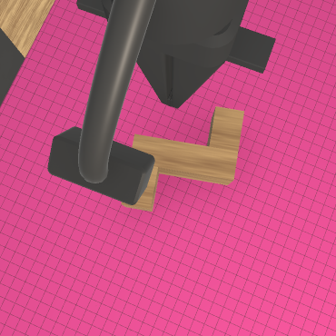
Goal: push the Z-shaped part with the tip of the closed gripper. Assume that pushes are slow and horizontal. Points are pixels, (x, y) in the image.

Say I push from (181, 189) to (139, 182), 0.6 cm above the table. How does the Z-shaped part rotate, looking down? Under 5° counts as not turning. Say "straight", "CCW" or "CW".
CW
